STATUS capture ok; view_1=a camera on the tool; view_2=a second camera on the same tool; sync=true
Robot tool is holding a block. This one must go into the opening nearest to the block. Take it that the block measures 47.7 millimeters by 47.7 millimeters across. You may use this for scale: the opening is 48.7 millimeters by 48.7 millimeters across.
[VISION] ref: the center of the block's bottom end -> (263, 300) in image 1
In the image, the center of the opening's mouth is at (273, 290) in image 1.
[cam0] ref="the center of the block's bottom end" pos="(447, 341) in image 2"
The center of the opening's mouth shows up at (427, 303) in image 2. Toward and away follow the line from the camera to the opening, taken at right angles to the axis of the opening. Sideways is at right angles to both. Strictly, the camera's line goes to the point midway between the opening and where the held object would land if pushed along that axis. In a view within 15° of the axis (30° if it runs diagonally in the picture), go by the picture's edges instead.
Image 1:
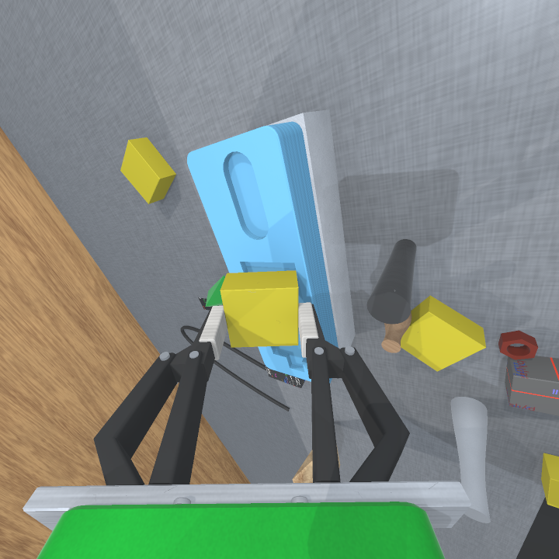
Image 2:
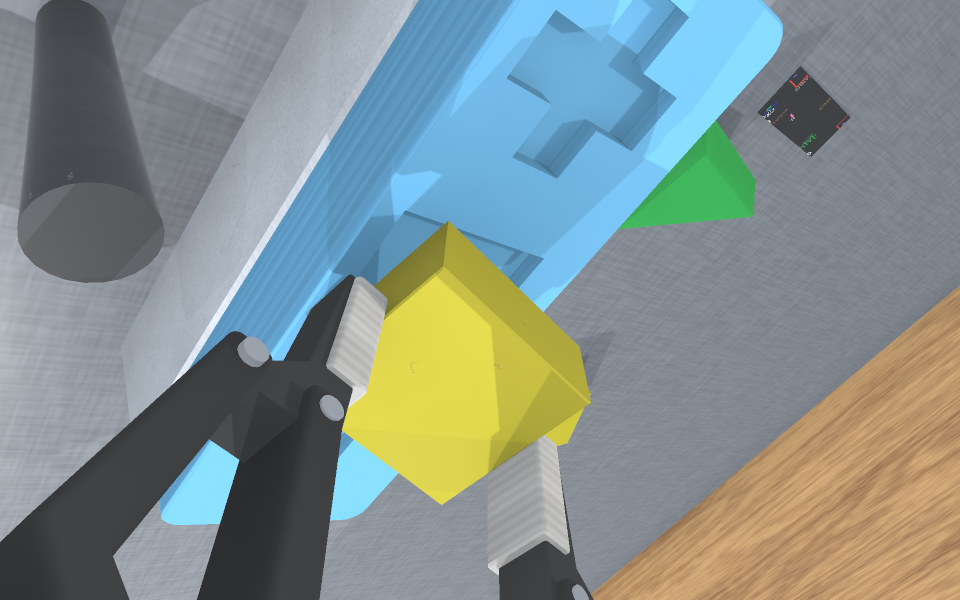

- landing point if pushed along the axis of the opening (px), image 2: (428, 304)
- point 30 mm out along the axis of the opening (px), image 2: (471, 391)
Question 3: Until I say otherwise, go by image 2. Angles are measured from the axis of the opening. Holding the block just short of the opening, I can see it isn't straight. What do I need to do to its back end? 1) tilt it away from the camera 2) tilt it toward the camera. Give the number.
1
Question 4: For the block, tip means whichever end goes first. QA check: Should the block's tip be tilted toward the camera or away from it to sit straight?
The tip should be tilted 25° toward the camera.
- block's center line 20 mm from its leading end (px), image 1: (262, 317)
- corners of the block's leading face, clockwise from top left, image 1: (226, 272), (295, 270), (296, 324), (235, 326)
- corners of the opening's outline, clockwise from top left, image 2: (405, 210), (544, 258), (444, 374), (303, 352)
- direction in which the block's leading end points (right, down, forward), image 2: [0.01, -0.50, 0.86]
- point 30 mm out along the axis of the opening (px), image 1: (251, 313)
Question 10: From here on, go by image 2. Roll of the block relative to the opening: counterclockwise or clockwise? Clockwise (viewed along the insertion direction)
clockwise
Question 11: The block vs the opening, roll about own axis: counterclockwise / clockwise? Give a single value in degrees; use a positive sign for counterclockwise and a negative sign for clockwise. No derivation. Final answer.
-11
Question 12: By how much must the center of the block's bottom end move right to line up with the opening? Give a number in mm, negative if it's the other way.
-0.1
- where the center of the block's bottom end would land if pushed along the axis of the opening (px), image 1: (273, 289)
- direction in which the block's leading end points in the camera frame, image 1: [0.01, -0.50, 0.86]
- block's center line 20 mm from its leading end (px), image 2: (443, 390)
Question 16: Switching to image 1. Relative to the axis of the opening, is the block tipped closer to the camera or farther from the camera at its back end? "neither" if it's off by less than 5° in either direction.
closer
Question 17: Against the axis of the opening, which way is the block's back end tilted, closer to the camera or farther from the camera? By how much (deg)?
closer, 23°
